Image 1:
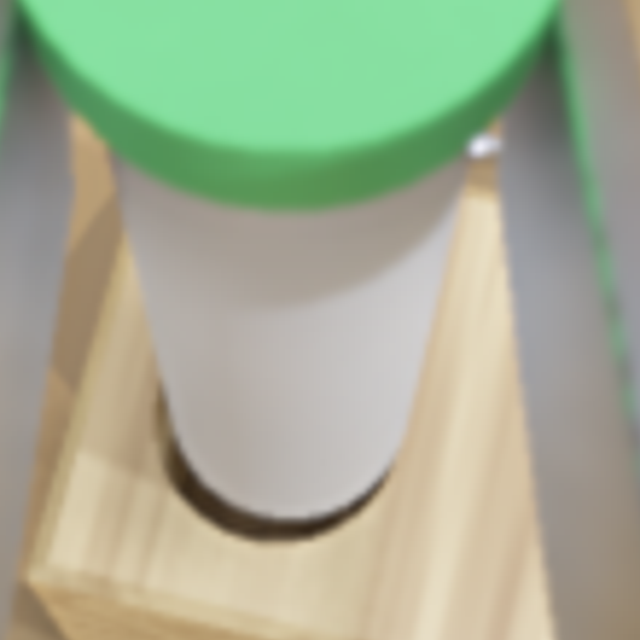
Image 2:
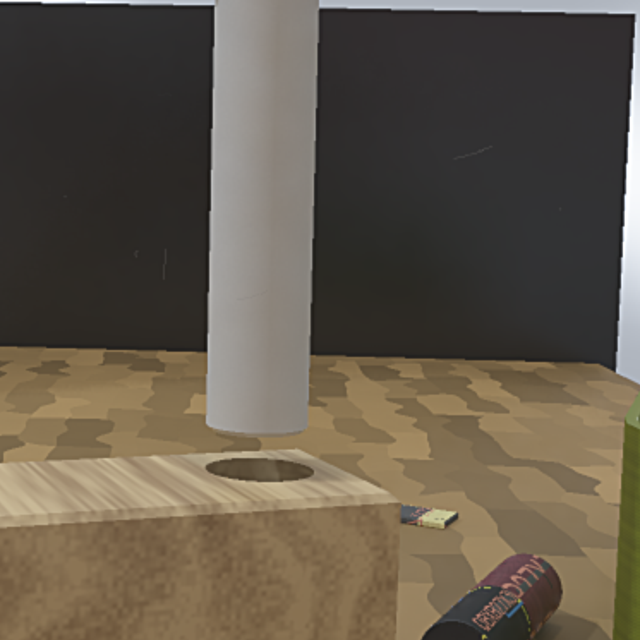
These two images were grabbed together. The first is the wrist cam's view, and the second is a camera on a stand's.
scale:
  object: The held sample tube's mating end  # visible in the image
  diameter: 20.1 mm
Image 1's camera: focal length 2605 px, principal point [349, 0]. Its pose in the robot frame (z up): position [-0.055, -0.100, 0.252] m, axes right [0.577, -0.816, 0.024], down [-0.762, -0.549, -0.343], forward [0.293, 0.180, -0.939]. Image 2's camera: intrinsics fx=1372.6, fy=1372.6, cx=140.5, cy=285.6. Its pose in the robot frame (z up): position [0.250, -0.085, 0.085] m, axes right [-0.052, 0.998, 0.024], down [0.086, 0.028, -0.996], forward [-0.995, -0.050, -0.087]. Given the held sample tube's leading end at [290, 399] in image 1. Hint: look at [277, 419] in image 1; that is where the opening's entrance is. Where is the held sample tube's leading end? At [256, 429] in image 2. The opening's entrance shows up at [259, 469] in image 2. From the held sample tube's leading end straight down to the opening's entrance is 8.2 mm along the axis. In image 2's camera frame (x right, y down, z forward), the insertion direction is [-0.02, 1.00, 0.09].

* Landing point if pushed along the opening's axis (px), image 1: [290, 418]
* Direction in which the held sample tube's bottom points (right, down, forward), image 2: [-0.02, 1.00, 0.07]
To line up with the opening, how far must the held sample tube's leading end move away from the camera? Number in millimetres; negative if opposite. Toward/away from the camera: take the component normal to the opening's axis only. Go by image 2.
+0.7
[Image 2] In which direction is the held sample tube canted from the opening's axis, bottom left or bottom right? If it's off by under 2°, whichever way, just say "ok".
ok
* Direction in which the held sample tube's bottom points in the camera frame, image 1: [-0.02, 0.33, 0.94]
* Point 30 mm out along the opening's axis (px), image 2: [264, 319]
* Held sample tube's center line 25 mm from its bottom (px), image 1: [290, 339]
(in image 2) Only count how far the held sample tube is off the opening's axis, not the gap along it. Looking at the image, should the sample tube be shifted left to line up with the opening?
No
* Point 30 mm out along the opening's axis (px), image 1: [277, 344]
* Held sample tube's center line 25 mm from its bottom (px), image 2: [259, 303]
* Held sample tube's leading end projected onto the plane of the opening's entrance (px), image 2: [255, 470]
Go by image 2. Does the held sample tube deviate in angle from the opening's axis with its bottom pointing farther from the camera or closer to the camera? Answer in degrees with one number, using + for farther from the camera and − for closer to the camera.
-1
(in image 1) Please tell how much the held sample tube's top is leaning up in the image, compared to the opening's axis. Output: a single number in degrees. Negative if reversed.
-1
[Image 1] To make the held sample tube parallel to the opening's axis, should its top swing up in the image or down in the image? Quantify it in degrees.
1° up
